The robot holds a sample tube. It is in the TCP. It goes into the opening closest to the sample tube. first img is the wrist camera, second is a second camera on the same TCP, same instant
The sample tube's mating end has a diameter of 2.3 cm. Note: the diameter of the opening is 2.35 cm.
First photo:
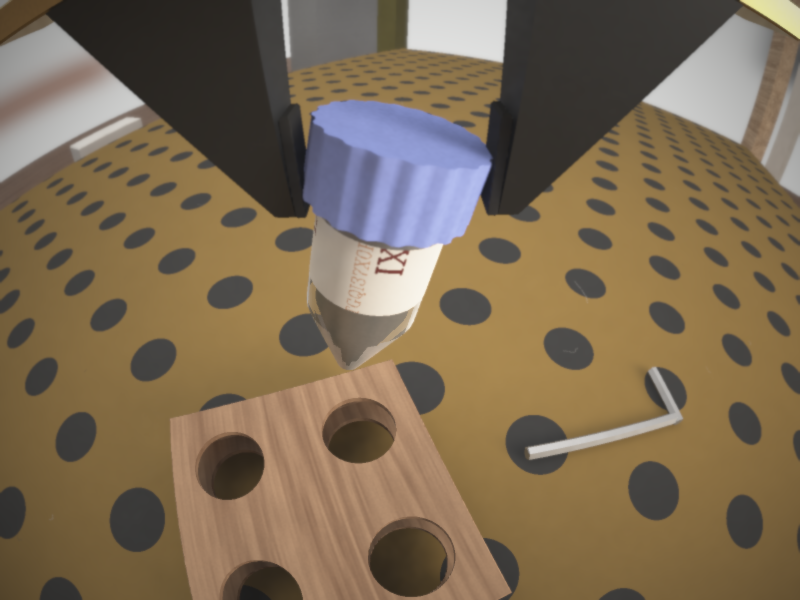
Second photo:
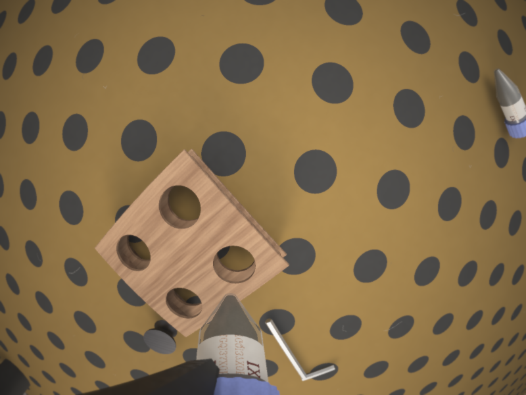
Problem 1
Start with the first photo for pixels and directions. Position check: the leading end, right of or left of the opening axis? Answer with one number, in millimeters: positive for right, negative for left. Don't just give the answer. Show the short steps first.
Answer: Leading end at (348, 360), opening at (358, 429)
Gap along the axis ≈ 33.6 mm
Pushed straight in, it lands at (356, 424)
Its miss has a component of 1.5 px left
Scale that way ≈ 3.18 px/mm
Offset = 1.5 / 3.18 = 0.5 mm
So: -0.5
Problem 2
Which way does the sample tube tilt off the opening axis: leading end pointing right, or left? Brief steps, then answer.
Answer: Leading end at (348, 360)
50 mm back along its center line: (393, 171)
If it were straight, that would be at (329, 168)
The difference has a component of 63.6 px right
At about 6.21 px/mm, that's 63.6 / 6.21 = 10.2 mm
Its back end leans asin(10.2 / 50) = 12° that way, so its leading end points left
So: Left
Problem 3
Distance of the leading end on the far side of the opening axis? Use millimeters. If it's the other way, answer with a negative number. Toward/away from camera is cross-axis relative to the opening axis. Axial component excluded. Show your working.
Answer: The first photo: leading end at (348, 360), opening at (358, 429)
The second photo: leading end at (230, 297), opening at (234, 265)
Let g be the gap along the axis, d the offset away from the first photo's camera, and s the offset to the right in the first photo
s ≈ -0.5 mm
In the first photo it looks 17.0 mm out along the axis: 0.45 g + 0.89 d = 17.0
In the second photo it looks 14.1 mm out along the axis: 0.46 g - 0.59 d + 0.66 s = 14.1
Solving: g = 33.9 mm, d = 2.0 mm
So: +2.0
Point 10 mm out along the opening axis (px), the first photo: (356, 413)
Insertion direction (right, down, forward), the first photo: [-0.03, 0.72, 0.69]
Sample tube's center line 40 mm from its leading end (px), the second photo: (231, 382)
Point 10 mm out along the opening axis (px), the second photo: (232, 274)
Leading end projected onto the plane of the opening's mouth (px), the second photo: (236, 263)
